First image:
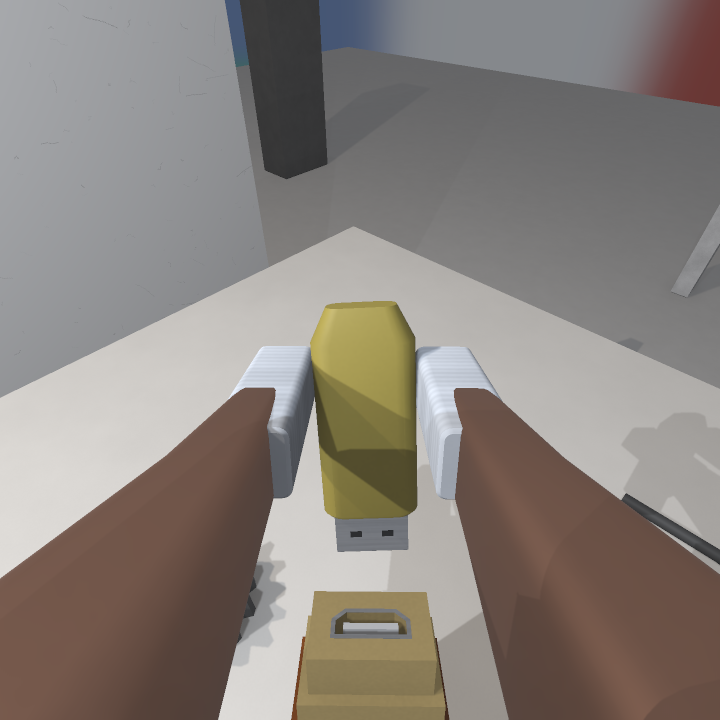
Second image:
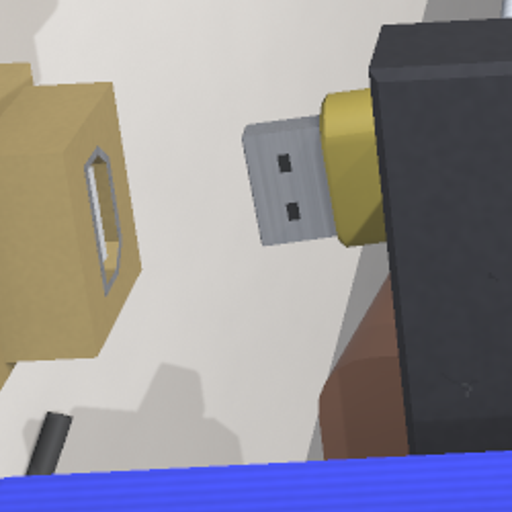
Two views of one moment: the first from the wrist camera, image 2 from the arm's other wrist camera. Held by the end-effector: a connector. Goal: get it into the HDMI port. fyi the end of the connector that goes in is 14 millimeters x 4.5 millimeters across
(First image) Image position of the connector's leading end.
(372, 543)

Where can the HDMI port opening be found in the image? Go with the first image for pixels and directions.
(370, 623)

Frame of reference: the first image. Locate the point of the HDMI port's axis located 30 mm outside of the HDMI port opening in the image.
(372, 503)

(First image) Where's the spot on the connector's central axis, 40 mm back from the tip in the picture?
(363, 354)

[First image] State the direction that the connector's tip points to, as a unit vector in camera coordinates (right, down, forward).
[0.05, 0.95, 0.30]

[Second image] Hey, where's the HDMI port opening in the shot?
(105, 215)

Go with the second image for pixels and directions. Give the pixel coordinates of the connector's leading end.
(254, 181)

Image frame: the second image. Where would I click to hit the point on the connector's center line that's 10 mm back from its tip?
(341, 169)

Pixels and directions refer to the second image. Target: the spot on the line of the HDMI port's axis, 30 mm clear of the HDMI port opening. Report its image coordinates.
(375, 200)

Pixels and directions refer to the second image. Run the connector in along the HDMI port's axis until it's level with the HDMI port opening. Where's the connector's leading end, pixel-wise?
(122, 188)

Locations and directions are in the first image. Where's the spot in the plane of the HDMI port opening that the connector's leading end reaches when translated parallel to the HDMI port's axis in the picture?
(372, 599)

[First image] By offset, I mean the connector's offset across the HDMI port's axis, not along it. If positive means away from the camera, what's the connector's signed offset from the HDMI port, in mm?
+5.6 mm

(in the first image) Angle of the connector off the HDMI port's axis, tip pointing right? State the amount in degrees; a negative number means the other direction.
3

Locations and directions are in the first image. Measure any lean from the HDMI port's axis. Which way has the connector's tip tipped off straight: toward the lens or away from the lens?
Toward the lens, by 4°.

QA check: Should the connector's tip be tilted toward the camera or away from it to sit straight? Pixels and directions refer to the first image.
The tip should be tilted 4° away from the camera.

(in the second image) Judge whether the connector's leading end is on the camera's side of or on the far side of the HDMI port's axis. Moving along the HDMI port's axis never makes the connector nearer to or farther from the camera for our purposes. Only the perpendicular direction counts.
Far side
